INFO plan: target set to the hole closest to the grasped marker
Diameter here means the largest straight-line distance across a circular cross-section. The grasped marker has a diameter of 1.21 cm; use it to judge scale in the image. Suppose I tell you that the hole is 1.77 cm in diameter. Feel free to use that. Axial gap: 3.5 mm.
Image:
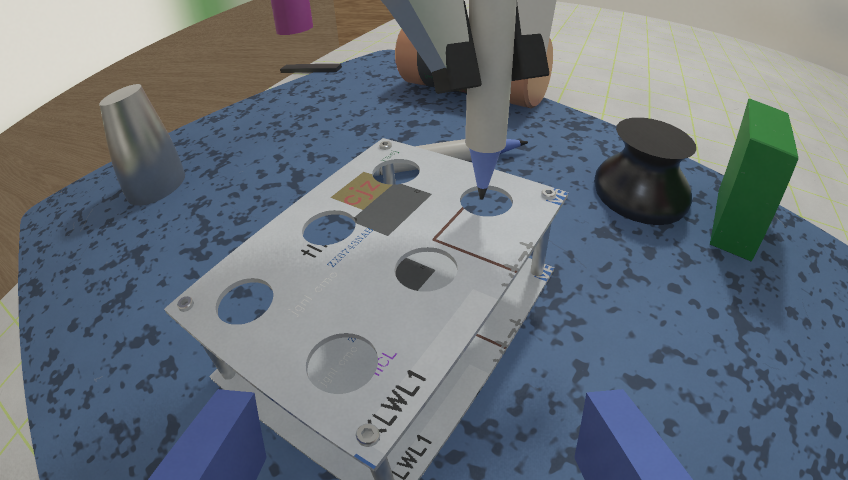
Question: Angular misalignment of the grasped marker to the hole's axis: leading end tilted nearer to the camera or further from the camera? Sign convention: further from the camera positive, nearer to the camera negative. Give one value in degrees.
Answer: -0.5

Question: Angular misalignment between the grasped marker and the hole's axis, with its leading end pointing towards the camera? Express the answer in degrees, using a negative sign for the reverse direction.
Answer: 0.5

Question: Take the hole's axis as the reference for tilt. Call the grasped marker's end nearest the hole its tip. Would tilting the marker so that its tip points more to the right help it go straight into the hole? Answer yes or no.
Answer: yes

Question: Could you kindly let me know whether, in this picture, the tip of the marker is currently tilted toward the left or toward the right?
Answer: The tip is tilted toward the left.

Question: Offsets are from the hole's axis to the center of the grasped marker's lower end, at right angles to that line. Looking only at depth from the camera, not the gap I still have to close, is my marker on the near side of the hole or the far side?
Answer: It's on the near side.

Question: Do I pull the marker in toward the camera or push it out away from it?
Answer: Push it out away from the camera, 4.1 mm.

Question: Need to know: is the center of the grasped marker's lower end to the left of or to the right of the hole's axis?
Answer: left

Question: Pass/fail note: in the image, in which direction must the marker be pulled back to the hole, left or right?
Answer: Right

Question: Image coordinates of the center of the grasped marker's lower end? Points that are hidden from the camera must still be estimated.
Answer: [481, 198]

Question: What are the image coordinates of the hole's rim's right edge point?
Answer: [512, 201]

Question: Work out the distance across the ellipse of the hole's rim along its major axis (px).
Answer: 53 px

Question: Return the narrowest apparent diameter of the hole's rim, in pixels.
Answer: 31 px

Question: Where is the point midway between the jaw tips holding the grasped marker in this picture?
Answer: [493, 83]

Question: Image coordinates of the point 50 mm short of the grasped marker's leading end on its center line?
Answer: [490, 46]

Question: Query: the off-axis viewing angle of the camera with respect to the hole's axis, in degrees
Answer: 54.0 degrees

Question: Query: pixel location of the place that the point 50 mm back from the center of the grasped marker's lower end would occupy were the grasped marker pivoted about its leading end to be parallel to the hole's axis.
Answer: [484, 47]

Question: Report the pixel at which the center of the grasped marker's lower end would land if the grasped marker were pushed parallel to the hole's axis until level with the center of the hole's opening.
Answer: [481, 207]
